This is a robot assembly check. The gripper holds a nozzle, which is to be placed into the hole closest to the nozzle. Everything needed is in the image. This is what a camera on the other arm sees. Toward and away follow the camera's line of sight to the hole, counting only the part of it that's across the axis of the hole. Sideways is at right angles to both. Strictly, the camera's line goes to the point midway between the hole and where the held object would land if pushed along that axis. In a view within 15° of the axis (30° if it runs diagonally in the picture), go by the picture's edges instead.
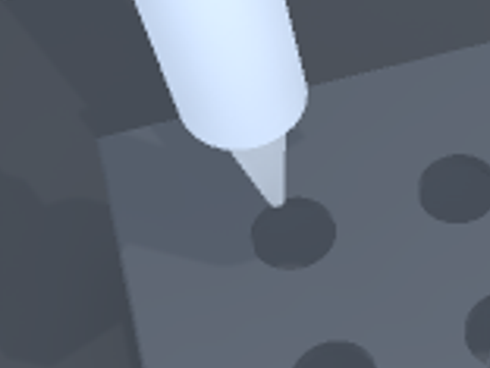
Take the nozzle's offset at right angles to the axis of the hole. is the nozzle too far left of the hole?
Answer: yes

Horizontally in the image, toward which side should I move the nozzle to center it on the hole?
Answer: The right.

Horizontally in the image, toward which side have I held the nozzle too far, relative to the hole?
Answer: The left.
